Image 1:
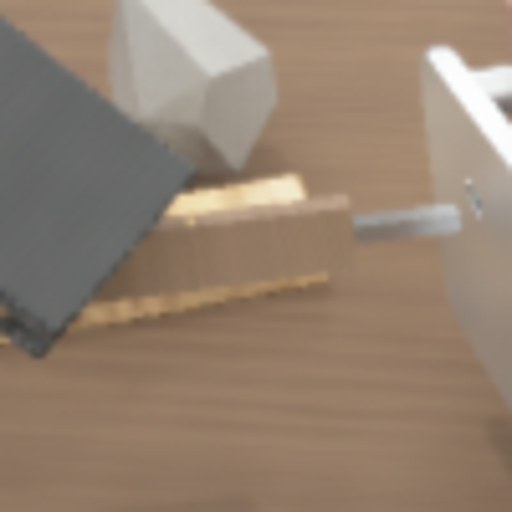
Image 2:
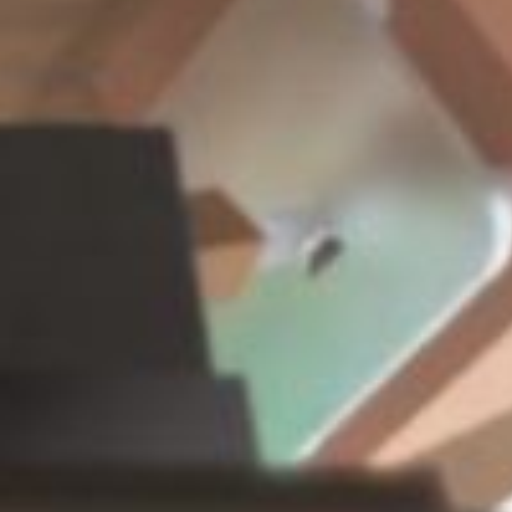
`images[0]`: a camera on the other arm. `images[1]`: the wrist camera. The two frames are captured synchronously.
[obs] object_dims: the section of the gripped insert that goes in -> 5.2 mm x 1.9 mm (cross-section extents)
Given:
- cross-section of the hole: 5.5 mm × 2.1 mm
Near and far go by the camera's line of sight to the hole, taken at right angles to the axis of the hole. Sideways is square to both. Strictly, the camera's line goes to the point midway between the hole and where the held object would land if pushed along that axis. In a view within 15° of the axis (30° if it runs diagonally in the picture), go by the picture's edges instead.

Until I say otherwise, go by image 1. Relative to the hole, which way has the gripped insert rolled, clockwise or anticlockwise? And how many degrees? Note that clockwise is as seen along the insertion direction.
15 degrees anticlockwise
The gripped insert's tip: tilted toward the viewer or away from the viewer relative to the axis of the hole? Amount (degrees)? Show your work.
If it were straight, the gripped insert would be seen about 78° from end-on
It's seen about 87° from end-on
Its rear end leans 87 - 78 = 9° away from the viewer, so its tip points toward the viewer
Final answer: 9 degrees toward
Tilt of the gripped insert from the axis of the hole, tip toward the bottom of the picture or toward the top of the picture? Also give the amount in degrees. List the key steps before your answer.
Tip at x=458, y=218
30 mm back along its center line: x=151, y=256
If it were straight, that would be at x=154, y=279
The difference has a component of 23.1 px toward the top of the picture
At about 10.33 px/mm, that's 23.1 / 10.33 = 2.2 mm
Its rear end leans asin(2.2 / 30) = 4° that way, so its tip points toward the bottom of the picture
Final answer: 4 degrees down
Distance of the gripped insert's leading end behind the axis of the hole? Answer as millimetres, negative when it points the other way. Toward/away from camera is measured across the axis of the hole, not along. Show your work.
Image 1: tip at x=458, y=218, hole at x=474, y=199
Image 2: tip at x=299, y=230, hole at x=320, y=252
Let g be the gap along the axis, d the offset away from image 1's camera, and s the offset downward in image 1
s ≈ 1.5 mm
In image 1 it looks 2.0 mm out along the axis: 0.98 g + 0.21 d = 2.0
In image 2 it looks -2.3 mm across the axis (down is positive): -0.74 d - 0.67 s = -2.3
Solving: g = 1.7 mm, d = 1.7 mm
Final answer: 1.7
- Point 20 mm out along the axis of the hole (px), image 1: x=275, y=239
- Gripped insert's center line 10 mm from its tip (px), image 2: x=230, y=242
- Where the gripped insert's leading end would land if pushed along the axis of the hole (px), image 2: x=312, y=226
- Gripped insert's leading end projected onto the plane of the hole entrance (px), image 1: x=474, y=214
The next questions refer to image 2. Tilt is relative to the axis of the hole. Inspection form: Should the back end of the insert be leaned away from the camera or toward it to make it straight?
The back end should be leaned 9° away from the camera.
